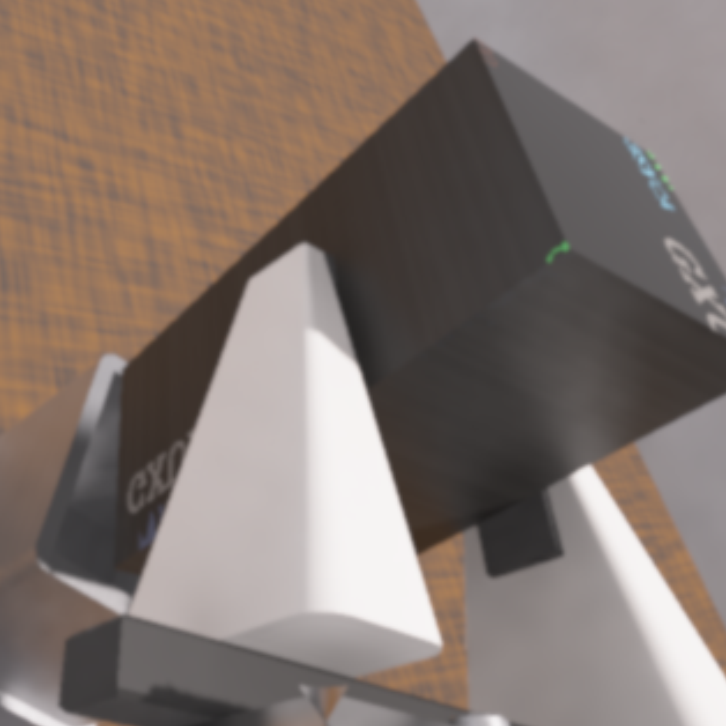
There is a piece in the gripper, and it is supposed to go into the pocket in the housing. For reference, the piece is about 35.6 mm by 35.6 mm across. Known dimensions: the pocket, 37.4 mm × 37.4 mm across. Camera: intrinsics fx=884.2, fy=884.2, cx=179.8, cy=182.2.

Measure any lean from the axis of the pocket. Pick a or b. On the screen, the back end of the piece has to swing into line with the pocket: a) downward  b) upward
a

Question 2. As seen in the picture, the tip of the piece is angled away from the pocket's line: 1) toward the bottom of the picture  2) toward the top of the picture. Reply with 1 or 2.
1

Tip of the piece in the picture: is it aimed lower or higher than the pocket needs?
lower

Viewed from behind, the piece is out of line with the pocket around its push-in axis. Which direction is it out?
Counterclockwise

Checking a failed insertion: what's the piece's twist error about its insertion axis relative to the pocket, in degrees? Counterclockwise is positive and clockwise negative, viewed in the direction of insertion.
13°

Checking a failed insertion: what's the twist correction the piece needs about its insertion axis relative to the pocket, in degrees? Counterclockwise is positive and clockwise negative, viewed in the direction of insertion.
-13°

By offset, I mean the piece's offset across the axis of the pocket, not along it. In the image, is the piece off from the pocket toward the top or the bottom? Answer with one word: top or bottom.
bottom
